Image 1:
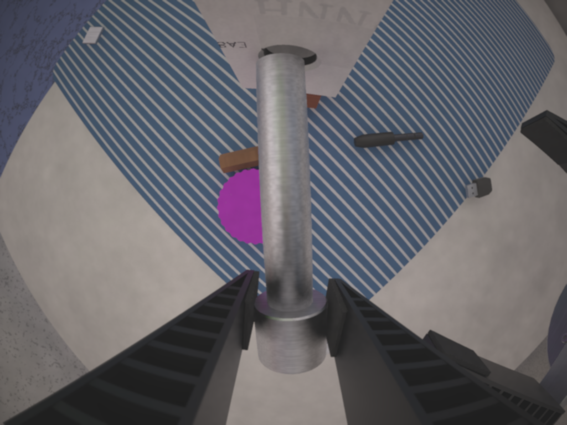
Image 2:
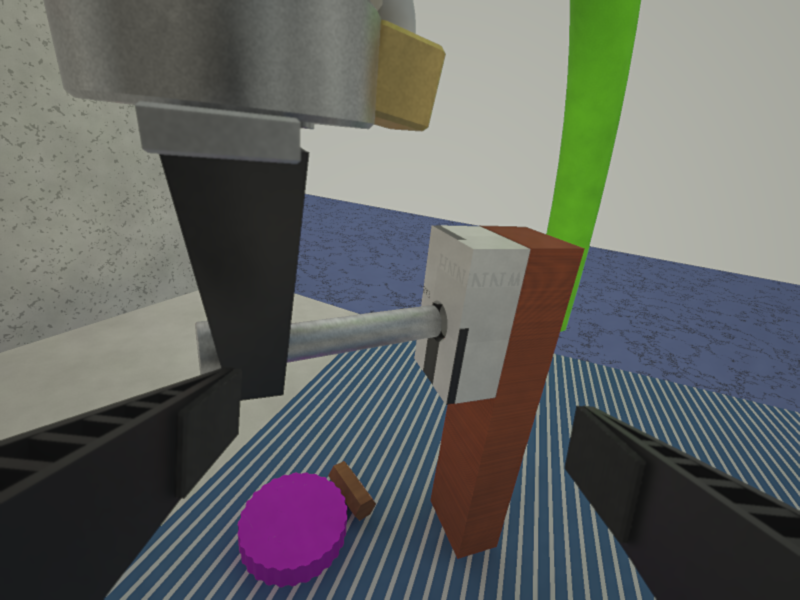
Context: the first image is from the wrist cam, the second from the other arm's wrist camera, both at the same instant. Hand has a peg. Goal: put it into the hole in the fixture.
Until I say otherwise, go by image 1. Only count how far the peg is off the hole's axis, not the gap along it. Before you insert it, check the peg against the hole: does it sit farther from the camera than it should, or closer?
Farther

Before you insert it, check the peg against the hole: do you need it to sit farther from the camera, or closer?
Closer

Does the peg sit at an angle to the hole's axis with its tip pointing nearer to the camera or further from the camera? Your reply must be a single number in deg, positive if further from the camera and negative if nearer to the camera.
+0.7

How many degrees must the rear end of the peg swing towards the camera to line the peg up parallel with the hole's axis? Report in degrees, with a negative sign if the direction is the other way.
-0.7

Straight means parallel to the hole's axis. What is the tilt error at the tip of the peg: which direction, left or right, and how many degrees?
Left, 8.8°
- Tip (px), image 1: (280, 63)
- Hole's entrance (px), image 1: (289, 59)
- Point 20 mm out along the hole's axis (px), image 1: (281, 123)
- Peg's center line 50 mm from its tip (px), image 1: (287, 232)
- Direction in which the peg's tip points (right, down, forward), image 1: [-0.04, -0.99, -0.14]
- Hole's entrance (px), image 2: (437, 321)
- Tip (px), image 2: (432, 321)
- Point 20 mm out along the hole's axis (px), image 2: (395, 324)
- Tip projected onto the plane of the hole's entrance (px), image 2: (435, 320)
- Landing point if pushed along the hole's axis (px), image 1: (280, 60)
